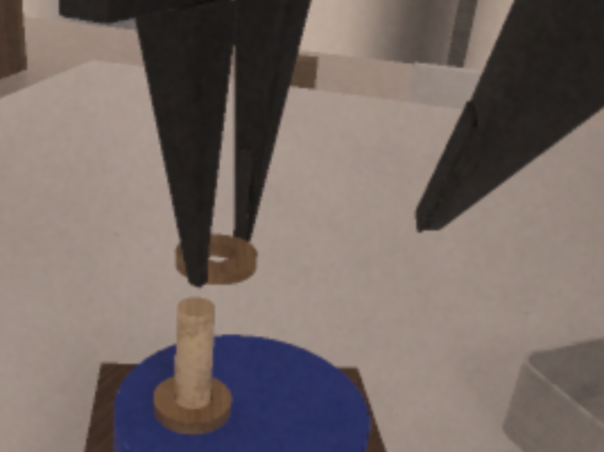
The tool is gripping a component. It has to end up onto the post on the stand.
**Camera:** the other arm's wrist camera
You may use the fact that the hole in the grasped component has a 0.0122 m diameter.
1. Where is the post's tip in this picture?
[196, 306]
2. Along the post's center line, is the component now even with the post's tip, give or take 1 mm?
no
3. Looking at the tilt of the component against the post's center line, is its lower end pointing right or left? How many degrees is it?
0°
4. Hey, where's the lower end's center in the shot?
[215, 265]
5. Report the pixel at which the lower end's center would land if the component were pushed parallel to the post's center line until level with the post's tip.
[214, 286]
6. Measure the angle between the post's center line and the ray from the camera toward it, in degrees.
59°
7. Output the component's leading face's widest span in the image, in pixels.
81 px
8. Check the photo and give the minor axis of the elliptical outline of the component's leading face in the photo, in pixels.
38 px
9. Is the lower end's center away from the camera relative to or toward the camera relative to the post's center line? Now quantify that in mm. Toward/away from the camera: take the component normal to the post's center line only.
away, 12.9 mm
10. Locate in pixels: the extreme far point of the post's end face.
[196, 297]
